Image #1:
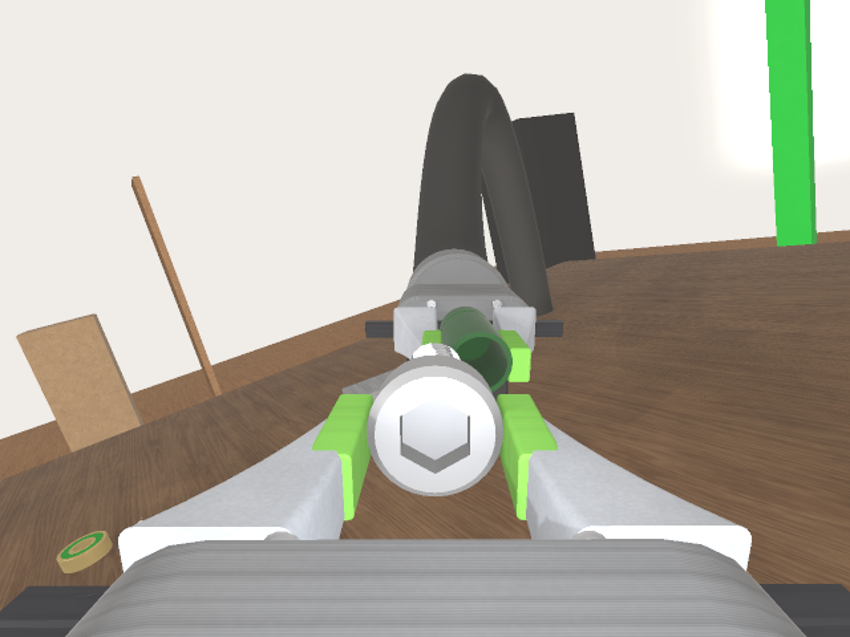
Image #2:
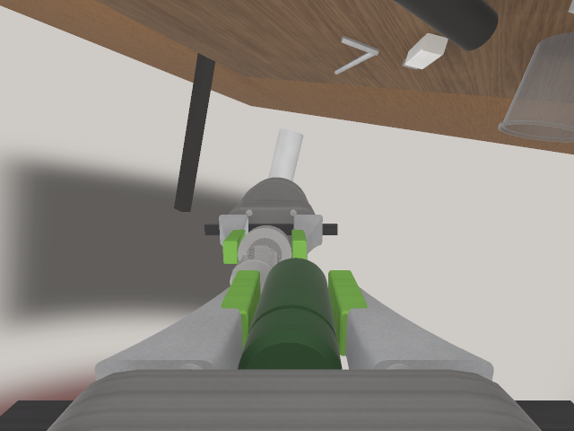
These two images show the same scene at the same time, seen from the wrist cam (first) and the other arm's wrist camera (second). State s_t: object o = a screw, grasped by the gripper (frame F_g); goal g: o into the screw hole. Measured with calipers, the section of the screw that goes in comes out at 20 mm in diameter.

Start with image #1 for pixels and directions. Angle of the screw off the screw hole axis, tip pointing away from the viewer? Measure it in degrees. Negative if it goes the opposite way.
6
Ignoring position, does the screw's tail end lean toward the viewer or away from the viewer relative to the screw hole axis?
toward
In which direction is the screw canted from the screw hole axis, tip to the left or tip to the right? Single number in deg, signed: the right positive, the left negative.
1
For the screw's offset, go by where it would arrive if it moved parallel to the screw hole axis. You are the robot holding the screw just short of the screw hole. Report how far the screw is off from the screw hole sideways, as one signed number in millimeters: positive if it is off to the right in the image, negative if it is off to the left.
-16.5 mm
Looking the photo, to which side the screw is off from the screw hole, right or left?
Left
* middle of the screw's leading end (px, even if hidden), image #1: (435, 368)
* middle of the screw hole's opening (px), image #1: (479, 363)
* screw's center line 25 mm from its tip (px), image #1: (435, 385)
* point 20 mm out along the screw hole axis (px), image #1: (488, 382)
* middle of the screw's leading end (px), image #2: (253, 283)
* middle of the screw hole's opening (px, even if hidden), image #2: (296, 287)
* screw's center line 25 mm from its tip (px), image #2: (260, 267)
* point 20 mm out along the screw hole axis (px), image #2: (297, 269)
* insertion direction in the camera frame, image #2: [-0.04, 0.21, -0.98]
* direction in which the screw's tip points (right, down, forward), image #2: [0.01, 0.11, -0.99]
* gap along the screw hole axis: 1.1 mm
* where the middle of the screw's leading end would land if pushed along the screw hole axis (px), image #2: (253, 284)
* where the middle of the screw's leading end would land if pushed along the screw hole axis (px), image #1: (434, 367)
